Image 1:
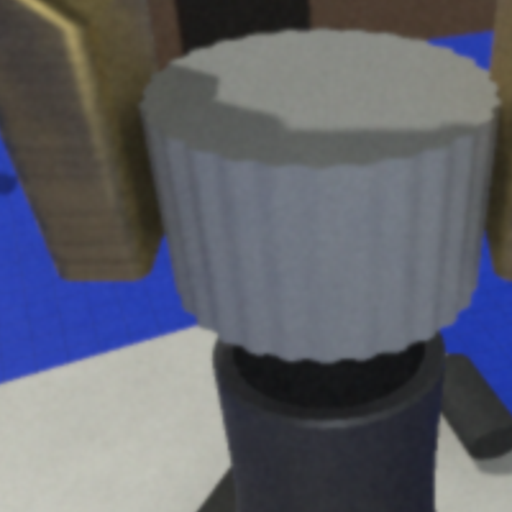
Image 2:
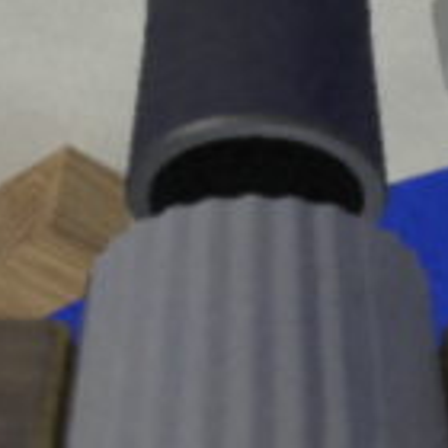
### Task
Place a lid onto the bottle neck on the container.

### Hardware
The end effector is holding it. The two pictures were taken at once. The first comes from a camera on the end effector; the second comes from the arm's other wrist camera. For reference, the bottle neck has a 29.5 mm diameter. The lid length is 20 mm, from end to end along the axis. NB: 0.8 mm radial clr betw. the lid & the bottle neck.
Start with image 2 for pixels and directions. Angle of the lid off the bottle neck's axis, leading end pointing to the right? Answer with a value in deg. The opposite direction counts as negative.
0
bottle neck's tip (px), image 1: (329, 345)
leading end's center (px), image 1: (327, 270)
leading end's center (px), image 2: (256, 295)
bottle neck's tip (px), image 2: (256, 201)
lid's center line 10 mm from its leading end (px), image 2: (256, 409)
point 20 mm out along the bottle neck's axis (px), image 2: (254, 411)
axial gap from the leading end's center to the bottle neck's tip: 10.2 mm
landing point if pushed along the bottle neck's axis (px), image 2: (257, 198)
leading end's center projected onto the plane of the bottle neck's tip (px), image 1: (330, 342)
